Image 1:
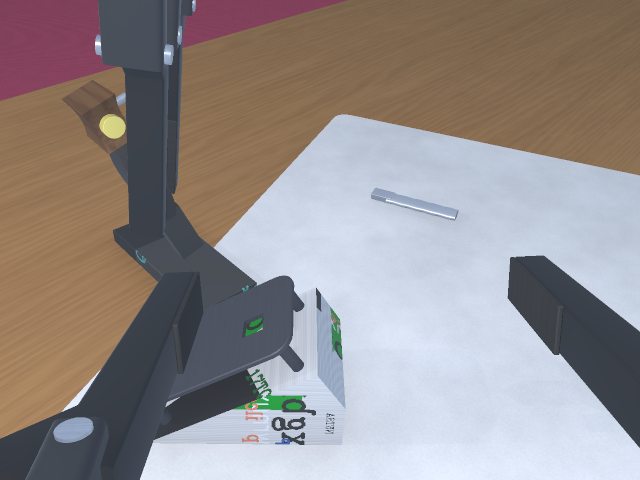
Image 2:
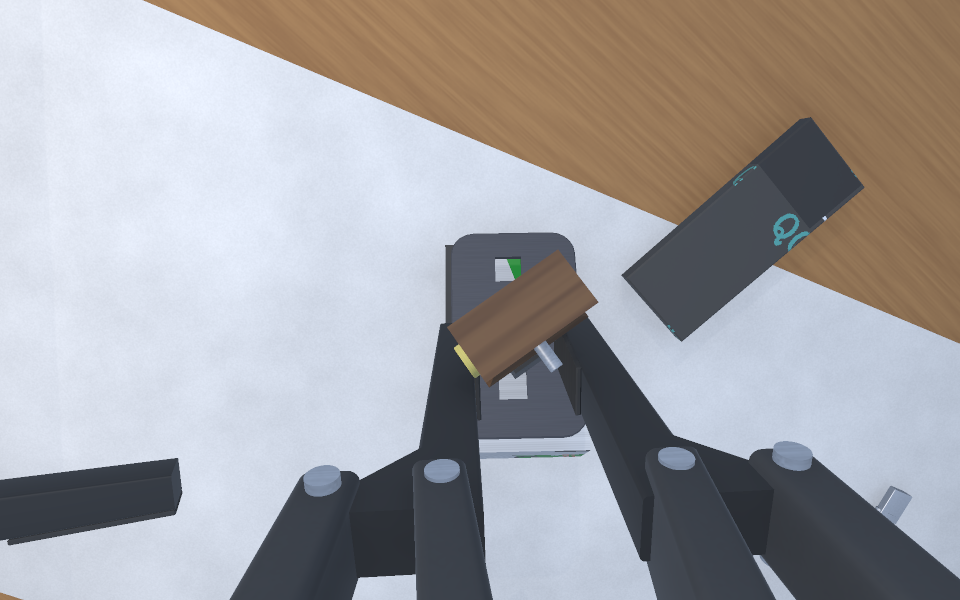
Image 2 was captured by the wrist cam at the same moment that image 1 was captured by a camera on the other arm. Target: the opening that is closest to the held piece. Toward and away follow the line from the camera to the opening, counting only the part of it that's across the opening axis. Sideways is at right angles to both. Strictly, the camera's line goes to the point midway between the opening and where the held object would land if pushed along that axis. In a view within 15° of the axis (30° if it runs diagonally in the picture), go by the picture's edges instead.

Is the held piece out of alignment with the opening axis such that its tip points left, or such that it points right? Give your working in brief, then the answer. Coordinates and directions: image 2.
Tip at (519, 356)
50 mm back along its center line: (521, 326)
If it were straight, that would be at (537, 285)
The difference has a component of 16.8 px left
At about 5.51 px/mm, that's 16.8 / 5.51 = 3.0 mm
Its back end leans asin(3.0 / 50) = 3° that way, so its tip points right
Answer: right
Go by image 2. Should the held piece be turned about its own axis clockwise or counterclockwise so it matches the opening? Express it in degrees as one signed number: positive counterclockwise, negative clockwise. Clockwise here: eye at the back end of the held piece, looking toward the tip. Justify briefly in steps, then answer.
Across its tip, its midline runs from (506, 365) to (531, 346)
Matched to the opening, that would run from (503, 356) to (534, 355)
So it's rolled about 34° counterclockwise
Answer: -34
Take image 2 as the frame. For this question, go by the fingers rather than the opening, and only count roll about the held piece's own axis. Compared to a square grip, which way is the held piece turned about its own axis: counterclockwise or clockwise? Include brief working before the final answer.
Across its tip, its midline runs from (506, 365) to (531, 346)
Square in the fingers, that would run from (503, 356) to (534, 355)
So it's rolled about 32° counterclockwise
Answer: counterclockwise
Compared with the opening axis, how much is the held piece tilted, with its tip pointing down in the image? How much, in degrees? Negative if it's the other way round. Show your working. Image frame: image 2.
Tip at (519, 356)
50 mm back along its center line: (521, 326)
If it were straight, that would be at (537, 285)
The difference has a component of 39.1 px down in the image
At about 5.2 px/mm, that's 39.1 / 5.2 = 7.5 mm
Its back end leans asin(7.5 / 50) = 9° that way, so its tip points up in the image
Answer: -9
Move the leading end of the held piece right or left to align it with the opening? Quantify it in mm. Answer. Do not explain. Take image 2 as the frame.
right, 1.1 mm
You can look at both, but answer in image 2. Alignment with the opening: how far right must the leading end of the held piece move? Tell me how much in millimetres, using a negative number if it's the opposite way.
1.1
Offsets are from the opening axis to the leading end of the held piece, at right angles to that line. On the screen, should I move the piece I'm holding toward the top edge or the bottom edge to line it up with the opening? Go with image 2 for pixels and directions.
top
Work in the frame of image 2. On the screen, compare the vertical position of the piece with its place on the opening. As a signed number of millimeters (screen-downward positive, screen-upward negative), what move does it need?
-1.6 mm
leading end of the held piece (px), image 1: (189, 247)
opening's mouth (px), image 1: (253, 325)
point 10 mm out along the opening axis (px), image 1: (238, 308)
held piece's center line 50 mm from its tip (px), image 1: (109, 129)
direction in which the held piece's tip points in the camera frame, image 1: [0.35, 0.71, 0.61]
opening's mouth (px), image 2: (513, 385)
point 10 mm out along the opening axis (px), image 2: (515, 378)
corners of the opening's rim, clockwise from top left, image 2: (498, 371), (526, 371), (527, 398), (499, 399)
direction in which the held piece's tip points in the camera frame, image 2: [0.05, 0.20, 0.98]
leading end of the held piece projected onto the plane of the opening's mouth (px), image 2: (510, 390)
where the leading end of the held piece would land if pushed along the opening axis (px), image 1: (256, 325)
